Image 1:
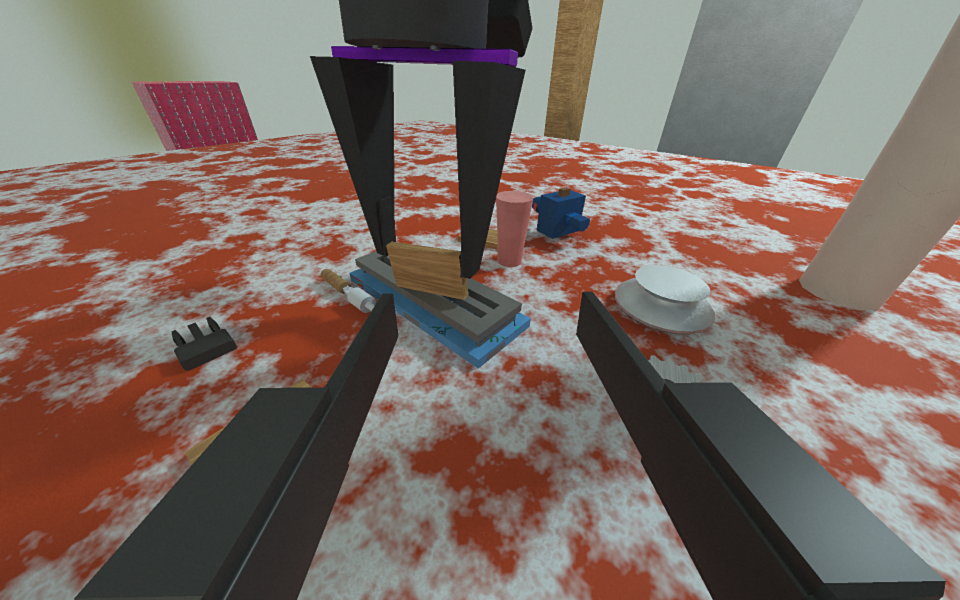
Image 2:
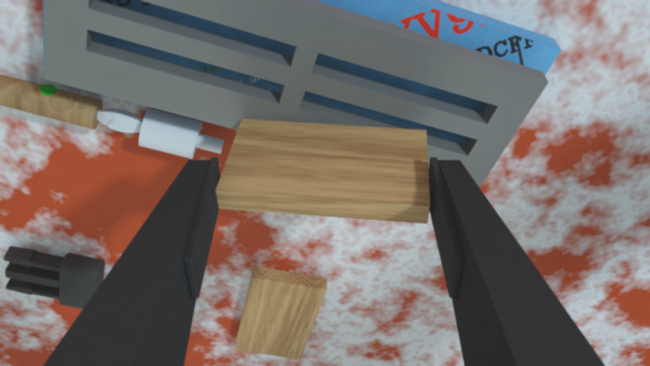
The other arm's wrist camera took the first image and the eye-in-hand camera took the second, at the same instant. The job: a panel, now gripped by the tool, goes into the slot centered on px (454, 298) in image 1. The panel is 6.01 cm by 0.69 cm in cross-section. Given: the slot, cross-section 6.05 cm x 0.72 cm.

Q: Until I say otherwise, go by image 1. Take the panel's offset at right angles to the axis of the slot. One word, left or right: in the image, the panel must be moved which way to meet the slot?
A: right

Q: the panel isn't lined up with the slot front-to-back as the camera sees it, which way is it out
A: back, away from the camera

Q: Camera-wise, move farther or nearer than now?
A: Nearer

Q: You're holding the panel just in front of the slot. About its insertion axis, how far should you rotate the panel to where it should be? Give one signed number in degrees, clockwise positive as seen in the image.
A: +18°

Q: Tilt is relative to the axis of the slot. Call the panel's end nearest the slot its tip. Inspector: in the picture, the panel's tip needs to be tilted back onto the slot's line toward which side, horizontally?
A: Left

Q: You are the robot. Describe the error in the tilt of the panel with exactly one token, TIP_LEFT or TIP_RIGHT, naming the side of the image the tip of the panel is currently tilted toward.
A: TIP_RIGHT

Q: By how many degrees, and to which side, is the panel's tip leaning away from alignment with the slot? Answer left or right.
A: 5 degrees, right
